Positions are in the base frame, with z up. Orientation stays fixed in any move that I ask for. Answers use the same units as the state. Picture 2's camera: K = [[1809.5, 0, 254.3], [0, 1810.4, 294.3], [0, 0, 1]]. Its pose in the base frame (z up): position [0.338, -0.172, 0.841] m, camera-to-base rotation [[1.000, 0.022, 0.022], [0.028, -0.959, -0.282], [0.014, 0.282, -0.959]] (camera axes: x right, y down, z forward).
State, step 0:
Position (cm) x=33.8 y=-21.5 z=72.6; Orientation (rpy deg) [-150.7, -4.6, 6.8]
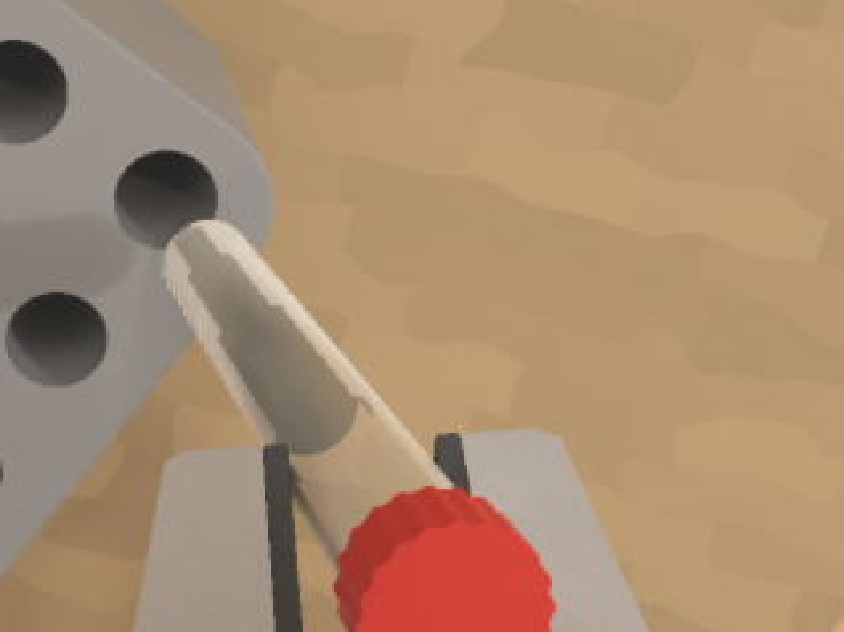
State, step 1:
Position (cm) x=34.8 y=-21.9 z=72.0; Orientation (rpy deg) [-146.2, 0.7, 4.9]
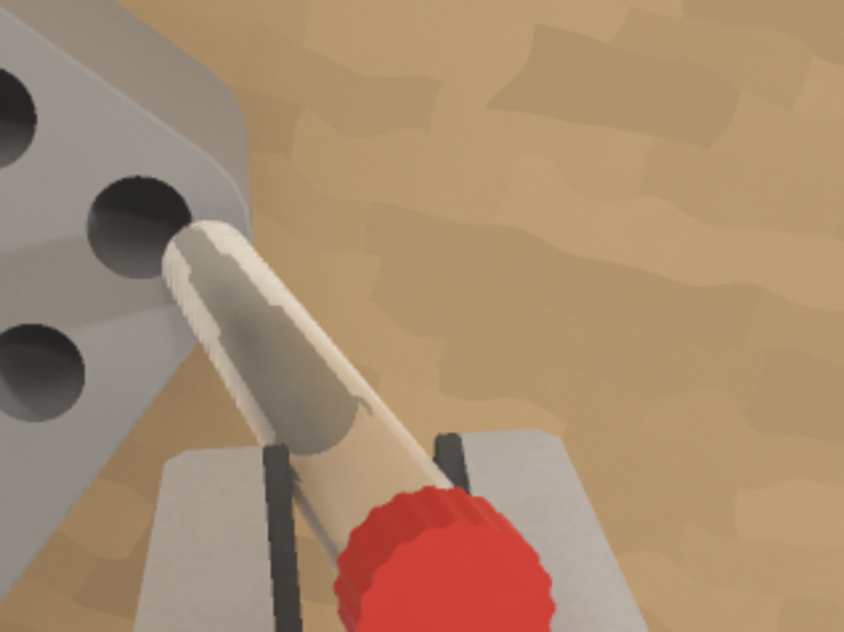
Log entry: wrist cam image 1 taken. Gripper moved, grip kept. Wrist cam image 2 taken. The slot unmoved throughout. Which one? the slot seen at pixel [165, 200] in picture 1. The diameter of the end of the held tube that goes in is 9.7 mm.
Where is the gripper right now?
x=34.8 y=-21.9 z=72.0

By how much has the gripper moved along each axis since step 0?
x=1.0 y=-0.4 z=-0.6
